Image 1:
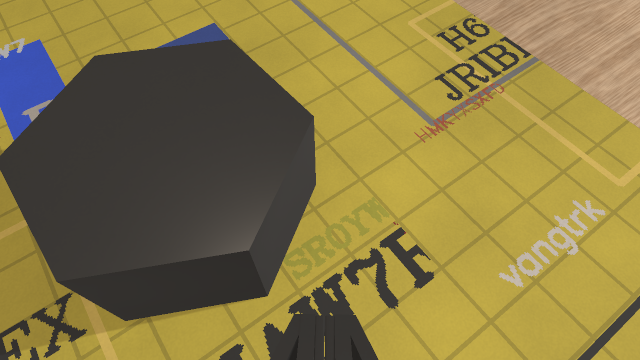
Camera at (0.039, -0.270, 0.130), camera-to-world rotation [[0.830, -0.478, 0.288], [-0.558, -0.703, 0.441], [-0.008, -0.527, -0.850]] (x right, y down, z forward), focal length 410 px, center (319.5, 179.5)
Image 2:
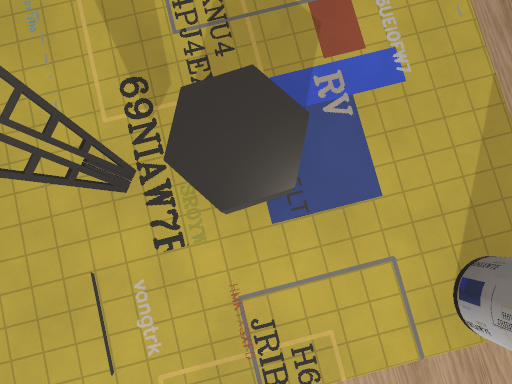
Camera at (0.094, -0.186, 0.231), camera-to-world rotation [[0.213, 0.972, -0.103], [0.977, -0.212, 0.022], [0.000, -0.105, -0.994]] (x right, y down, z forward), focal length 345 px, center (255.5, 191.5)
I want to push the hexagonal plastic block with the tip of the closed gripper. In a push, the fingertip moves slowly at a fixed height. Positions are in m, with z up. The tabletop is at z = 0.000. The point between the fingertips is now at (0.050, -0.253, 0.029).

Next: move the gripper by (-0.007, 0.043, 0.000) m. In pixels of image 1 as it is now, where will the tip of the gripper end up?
(216, 210)

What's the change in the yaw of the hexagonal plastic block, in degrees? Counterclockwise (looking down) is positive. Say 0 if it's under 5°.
0

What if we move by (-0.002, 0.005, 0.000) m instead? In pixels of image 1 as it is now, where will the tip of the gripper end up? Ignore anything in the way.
(306, 318)

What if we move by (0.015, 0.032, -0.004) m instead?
(303, 207)
